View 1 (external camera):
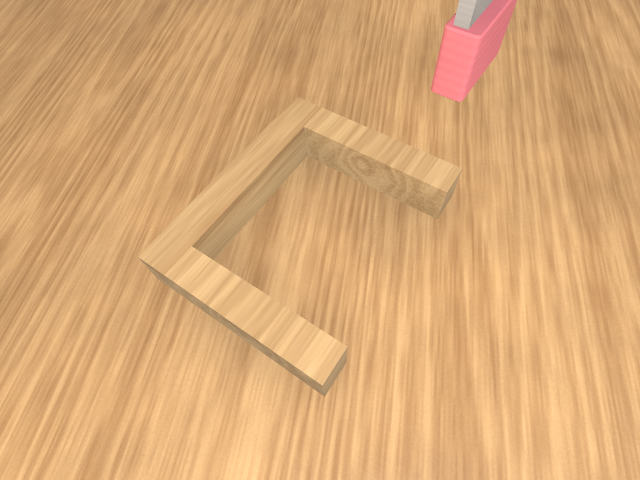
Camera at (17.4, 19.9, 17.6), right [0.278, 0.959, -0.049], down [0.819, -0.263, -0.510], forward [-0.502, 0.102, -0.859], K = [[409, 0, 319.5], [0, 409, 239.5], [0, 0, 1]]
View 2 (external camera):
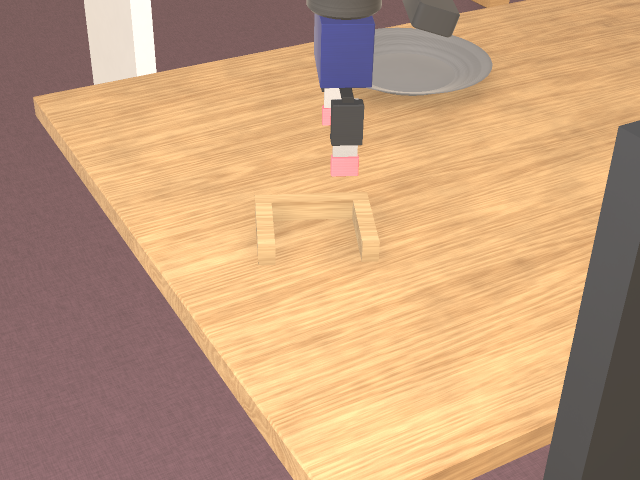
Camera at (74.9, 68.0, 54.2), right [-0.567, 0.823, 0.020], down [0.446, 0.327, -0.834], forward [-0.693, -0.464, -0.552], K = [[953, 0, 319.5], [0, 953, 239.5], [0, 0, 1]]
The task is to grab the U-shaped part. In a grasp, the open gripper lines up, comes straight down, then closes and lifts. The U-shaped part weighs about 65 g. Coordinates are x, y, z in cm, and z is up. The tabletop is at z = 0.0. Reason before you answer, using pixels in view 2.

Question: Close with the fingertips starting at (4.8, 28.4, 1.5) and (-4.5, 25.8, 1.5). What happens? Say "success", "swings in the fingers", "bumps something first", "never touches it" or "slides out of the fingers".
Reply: Open fingertips: (380, 236) and (405, 191)
Their height above the table: 1.5 cm
Way in: a finger hits the U-shaped part at (367, 233).
Answer: bumps something first
